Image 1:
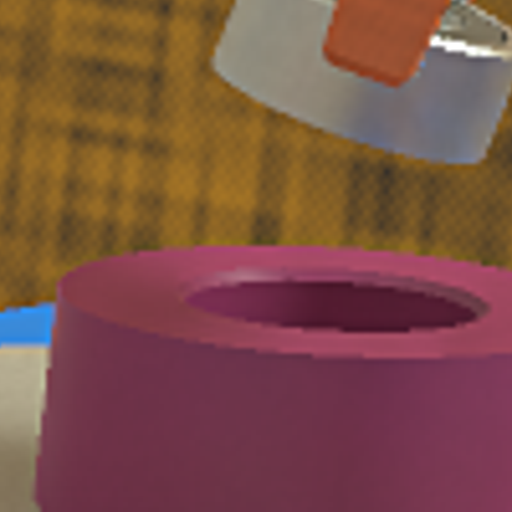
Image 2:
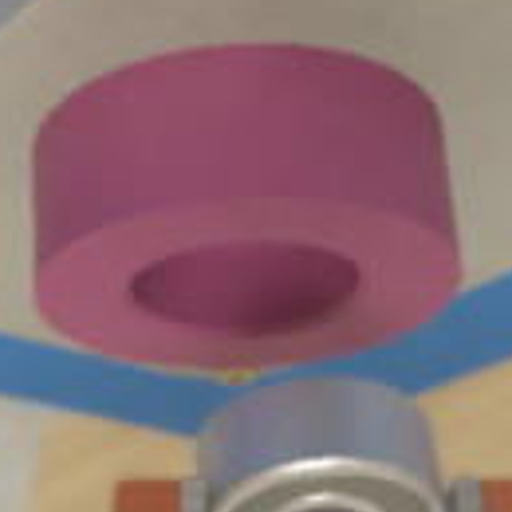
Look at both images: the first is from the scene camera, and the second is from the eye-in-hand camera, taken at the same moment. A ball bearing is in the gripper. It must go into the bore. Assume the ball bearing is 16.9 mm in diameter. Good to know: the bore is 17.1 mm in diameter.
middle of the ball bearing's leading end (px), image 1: [348, 108]
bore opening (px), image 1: [333, 299]
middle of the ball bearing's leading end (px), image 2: [312, 446]
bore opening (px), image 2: [244, 293]
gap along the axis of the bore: 12 mm
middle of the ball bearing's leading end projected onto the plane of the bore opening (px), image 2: [299, 292]
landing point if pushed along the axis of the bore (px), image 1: [325, 312]
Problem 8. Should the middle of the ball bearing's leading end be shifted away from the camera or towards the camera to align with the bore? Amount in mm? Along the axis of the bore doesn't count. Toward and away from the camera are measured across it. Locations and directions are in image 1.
away, 4 mm
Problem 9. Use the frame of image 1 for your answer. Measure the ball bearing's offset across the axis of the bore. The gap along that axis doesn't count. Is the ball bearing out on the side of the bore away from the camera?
No
